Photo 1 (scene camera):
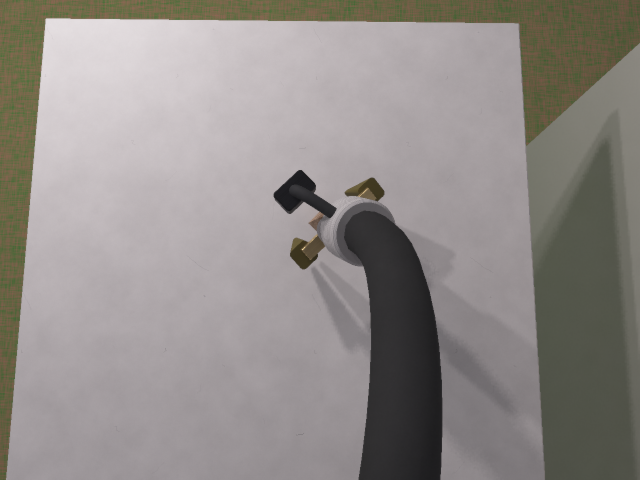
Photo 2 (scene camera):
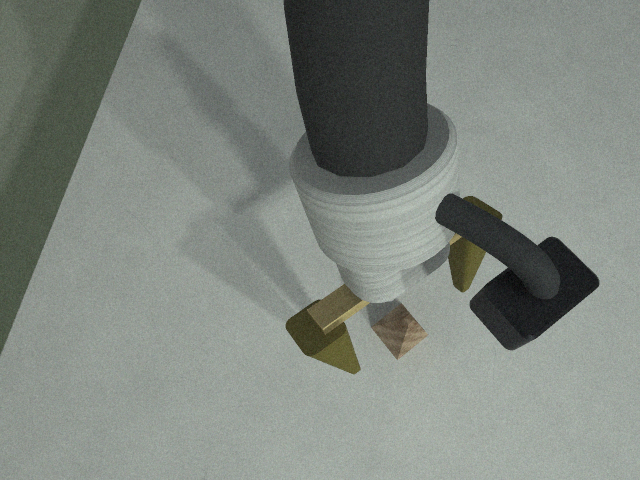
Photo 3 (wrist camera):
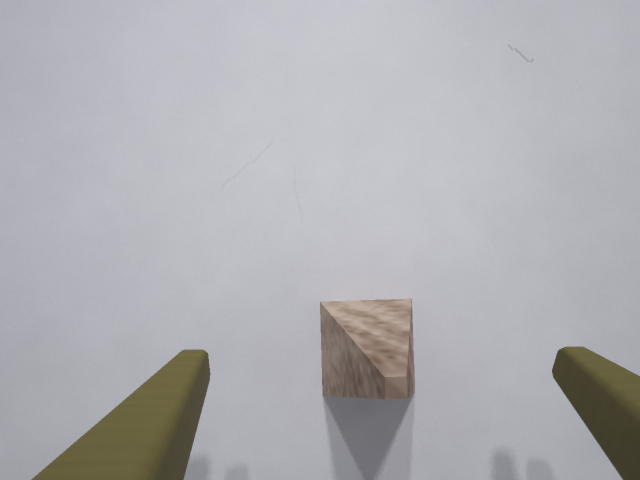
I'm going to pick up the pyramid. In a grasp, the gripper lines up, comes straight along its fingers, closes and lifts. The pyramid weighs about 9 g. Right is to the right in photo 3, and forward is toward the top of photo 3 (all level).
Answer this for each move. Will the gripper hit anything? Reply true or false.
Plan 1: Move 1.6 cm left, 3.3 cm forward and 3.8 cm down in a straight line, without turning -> true
